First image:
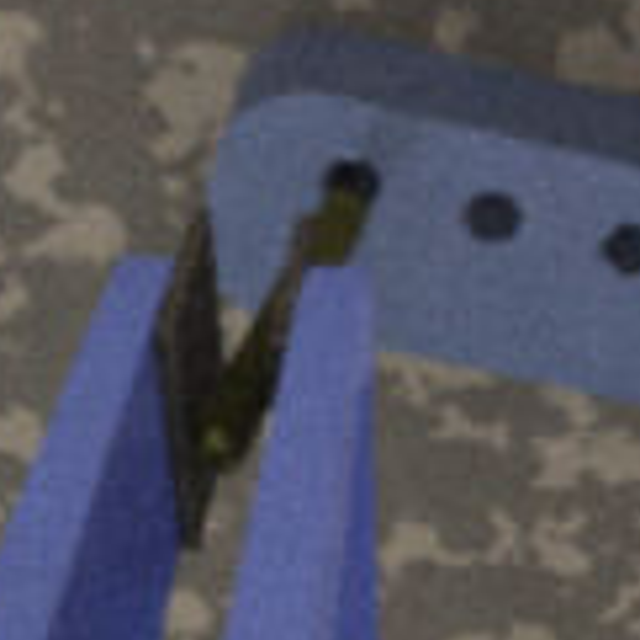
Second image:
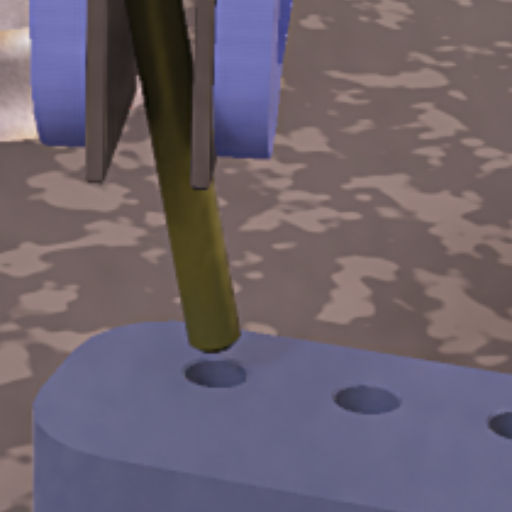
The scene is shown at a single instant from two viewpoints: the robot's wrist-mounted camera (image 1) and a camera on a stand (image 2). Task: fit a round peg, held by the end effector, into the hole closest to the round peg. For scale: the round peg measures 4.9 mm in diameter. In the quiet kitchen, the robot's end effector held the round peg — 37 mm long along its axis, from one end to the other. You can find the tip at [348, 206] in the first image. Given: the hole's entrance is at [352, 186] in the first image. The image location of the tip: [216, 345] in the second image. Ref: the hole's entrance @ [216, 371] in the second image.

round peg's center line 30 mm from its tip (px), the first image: [238, 405]
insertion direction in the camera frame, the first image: [0.02, -0.54, 0.84]
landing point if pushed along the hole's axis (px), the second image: [215, 373]
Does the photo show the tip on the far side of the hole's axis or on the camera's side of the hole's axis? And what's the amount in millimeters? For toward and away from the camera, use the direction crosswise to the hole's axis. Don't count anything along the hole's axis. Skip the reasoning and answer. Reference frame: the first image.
far side, 0.4 mm
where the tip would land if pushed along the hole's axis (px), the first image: [351, 190]
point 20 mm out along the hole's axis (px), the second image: [224, 167]
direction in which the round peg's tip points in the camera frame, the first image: [0.21, -0.52, 0.83]
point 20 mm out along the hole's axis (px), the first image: [328, 312]
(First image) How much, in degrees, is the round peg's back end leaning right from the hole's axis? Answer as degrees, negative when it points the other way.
-11
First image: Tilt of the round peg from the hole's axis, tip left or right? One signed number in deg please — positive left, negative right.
-11
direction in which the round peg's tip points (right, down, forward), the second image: [0.15, 0.90, 0.42]
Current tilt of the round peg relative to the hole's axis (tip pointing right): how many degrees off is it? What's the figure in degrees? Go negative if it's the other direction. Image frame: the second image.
11
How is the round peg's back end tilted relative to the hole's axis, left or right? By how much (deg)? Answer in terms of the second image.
left, 11 degrees
